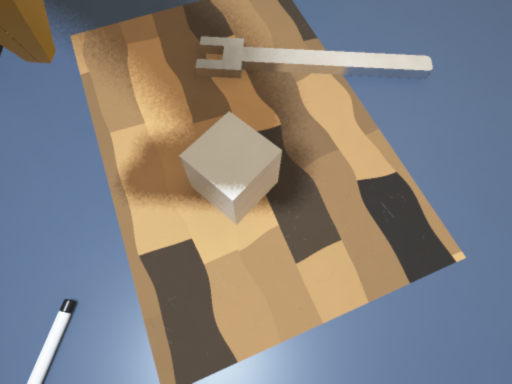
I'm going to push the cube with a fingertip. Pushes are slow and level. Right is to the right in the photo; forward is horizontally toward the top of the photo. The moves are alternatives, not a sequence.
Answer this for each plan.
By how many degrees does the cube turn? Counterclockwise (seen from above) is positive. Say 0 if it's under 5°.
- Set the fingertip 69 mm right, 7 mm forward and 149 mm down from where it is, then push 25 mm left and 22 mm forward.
-22
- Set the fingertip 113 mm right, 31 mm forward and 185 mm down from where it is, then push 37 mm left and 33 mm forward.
35
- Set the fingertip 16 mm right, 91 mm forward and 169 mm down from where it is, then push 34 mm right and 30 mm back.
-25
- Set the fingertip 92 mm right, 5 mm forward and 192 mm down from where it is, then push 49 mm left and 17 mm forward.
-40
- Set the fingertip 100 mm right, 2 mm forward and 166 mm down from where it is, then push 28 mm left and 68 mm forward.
41
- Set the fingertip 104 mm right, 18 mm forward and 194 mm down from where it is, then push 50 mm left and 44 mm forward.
40
